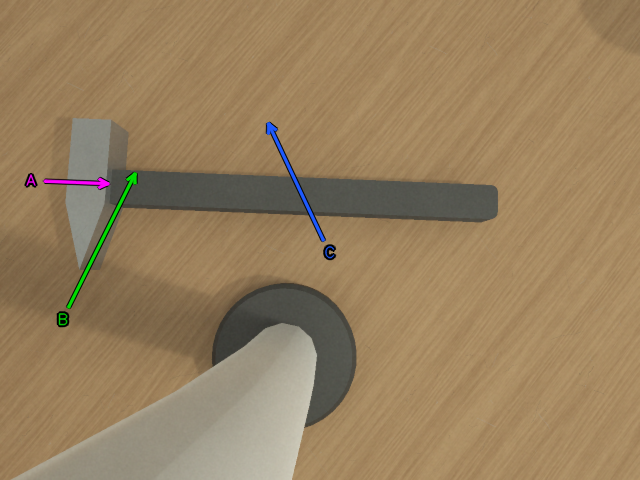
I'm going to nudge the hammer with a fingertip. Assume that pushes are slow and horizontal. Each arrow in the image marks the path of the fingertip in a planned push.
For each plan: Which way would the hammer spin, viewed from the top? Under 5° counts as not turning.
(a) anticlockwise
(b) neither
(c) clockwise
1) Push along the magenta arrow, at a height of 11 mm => b
